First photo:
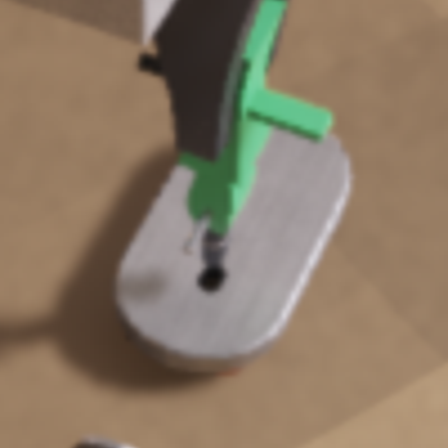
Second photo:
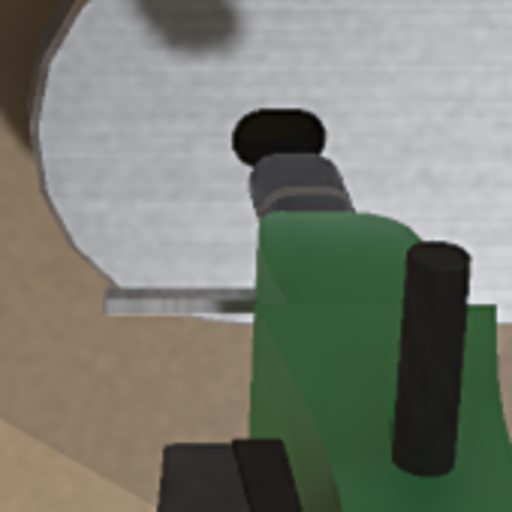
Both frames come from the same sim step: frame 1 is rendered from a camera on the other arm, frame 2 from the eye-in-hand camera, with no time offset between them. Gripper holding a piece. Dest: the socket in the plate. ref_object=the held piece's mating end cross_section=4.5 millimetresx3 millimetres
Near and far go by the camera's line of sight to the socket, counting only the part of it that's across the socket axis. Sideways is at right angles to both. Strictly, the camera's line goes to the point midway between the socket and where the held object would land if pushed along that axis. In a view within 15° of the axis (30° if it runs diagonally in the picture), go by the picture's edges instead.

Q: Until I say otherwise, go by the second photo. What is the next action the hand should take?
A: It's lined up and straight, so slide it straight in.

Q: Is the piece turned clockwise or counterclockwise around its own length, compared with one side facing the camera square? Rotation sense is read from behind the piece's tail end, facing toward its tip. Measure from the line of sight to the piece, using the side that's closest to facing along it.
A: clockwise
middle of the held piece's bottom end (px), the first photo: [214, 253]
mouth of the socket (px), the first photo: [212, 278]
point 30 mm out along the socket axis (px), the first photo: [226, 120]
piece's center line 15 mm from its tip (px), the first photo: [221, 176]
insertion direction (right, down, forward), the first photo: [-0.02, 0.64, 0.77]
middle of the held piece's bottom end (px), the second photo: [294, 181]
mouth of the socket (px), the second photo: [279, 139]
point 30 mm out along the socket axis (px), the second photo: [392, 456]
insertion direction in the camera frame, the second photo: [0.00, -0.32, 0.95]
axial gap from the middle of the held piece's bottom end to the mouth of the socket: 5.0 mm
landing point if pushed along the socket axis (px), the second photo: [279, 139]
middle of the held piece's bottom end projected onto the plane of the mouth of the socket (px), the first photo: [212, 278]
